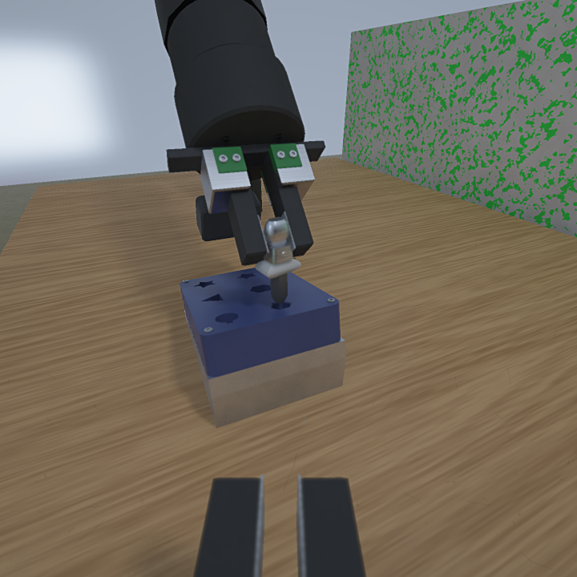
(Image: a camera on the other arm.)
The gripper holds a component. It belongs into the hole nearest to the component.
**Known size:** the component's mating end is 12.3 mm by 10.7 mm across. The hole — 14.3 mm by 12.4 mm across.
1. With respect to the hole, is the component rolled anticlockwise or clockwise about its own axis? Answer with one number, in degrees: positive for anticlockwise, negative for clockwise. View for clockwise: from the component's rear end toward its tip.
12
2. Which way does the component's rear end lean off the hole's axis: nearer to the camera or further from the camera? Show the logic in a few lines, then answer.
If it were straight, the component would be seen about 69° from end-on
It's seen about 59° from end-on
Its rear end leans 69 - 59 = 10° nearer to the camera, so its tip points further from the camera
Answer: Nearer
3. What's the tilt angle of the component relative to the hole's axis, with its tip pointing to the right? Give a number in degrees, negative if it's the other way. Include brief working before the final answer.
Tip at (279, 301)
50 mm back along its center line: (276, 228)
If it were straight, that would be at (271, 225)
The difference has a component of 4.4 px to the right
At about 1.66 px/mm, that's 4.4 / 1.66 = 2.7 mm
Its rear end leans asin(2.7 / 50) = 3° that way, so its tip points to the left
Answer: -3
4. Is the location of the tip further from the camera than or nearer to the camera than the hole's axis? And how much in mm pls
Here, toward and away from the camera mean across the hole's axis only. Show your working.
Tip at (279, 301), hole at (280, 305)
Gap along the axis ≈ 2.9 mm
Pushed straight in, it lands at (280, 305)
Its miss has a component of 0.0 px nearer to the camera
Scale that way ≈ 0.55 px/mm
Offset = 0.0 / 0.55 = 0.0 mm
Answer: 0.0 mm
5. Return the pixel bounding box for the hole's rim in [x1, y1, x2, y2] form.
[270, 301, 290, 309]
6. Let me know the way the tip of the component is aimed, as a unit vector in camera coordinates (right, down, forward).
[0.02, 0.87, 0.48]
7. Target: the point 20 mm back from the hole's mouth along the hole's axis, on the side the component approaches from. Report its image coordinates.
(277, 276)
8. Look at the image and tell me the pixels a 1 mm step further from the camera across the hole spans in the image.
0.6
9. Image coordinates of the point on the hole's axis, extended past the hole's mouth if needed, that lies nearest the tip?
(280, 300)
